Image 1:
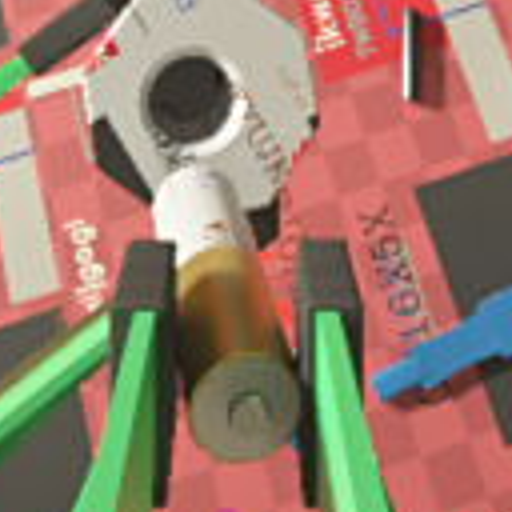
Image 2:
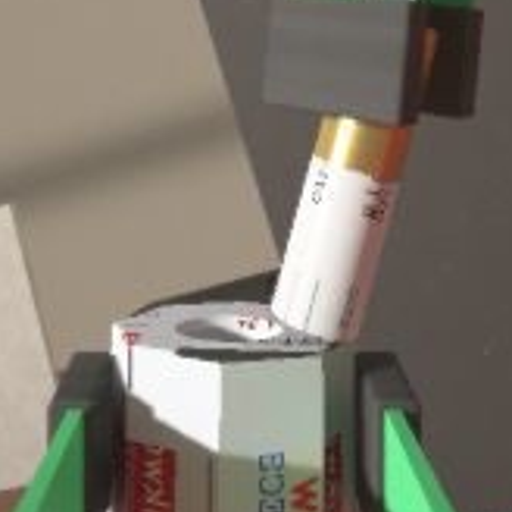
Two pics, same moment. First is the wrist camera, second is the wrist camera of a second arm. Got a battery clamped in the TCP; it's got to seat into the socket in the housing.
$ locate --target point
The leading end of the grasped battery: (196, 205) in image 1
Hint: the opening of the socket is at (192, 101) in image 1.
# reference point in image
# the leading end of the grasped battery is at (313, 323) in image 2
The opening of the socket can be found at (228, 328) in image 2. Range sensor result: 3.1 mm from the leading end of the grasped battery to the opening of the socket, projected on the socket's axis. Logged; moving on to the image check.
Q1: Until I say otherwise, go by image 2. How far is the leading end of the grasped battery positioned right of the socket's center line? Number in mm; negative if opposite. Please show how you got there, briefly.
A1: Tip at (313, 323), socket at (228, 328)
Gap along the axis ≈ 3.1 mm
Pushed straight in, it lands at (313, 343)
Its miss has a component of 85.3 px right
Scale that way ≈ 6.04 px/mm
Offset = 85.3 / 6.04 = 14.1 mm
So: 14.1
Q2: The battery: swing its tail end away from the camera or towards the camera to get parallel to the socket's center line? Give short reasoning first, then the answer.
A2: If it were straight, the battery would be seen about 78° from end-on
It's seen about 74° from end-on
Its tail end leans 78 - 74 = 4° towards the camera, so its tip points away from the camera
So: Away
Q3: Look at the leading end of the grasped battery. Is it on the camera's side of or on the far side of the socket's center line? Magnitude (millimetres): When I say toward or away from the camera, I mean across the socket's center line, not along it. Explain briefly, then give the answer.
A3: Tip at (313, 323), socket at (228, 328)
Gap along the axis ≈ 3.1 mm
Pushed straight in, it lands at (313, 343)
Its miss has a component of 13.2 px towards the camera
Scale that way ≈ 1.49 px/mm
Offset = 13.2 / 1.49 = 8.9 mm
So: 8.9 mm to the camera's side
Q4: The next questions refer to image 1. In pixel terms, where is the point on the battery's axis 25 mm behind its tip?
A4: (217, 290)
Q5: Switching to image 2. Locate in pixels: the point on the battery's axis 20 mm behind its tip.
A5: (346, 201)
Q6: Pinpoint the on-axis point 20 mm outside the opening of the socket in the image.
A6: (229, 208)
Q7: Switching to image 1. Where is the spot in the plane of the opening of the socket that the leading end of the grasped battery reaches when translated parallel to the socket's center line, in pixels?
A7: (196, 201)
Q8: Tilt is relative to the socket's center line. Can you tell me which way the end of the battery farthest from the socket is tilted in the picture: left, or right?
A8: Right
